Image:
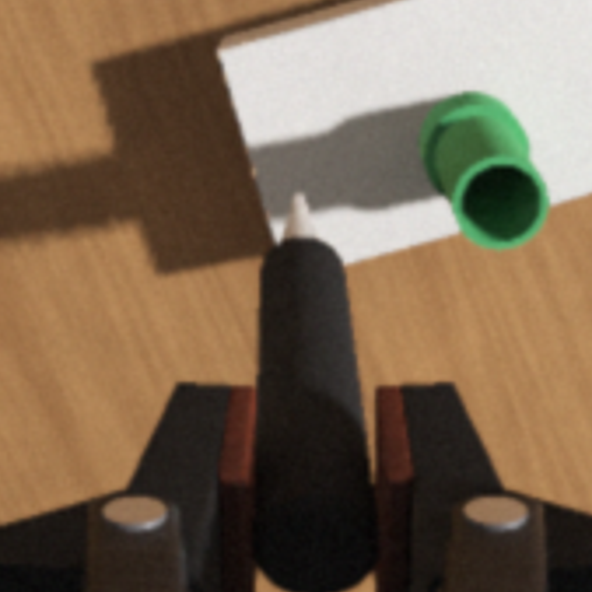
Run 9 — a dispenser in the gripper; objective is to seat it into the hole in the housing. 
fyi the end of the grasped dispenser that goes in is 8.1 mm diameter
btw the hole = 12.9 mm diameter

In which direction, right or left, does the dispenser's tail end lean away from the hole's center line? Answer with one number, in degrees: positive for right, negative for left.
1

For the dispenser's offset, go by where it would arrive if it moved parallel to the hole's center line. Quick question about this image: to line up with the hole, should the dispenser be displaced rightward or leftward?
It should be displaced rightward.

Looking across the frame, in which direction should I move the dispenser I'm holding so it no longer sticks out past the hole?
To the right.

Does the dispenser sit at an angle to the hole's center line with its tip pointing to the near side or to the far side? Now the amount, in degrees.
Near side, 4°

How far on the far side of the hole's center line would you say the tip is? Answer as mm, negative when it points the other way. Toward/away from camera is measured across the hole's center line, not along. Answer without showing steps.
-8.8

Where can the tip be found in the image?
(298, 198)

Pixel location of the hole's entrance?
(501, 203)

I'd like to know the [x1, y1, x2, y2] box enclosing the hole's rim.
[460, 164, 541, 242]

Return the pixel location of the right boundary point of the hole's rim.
(540, 193)

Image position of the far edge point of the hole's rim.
(509, 241)

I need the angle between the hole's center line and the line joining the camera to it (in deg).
17°

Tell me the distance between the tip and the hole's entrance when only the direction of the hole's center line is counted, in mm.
2.2 mm

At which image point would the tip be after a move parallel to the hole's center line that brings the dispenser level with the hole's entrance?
(298, 195)

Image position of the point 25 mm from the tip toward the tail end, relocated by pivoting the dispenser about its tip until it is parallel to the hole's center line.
(296, 244)
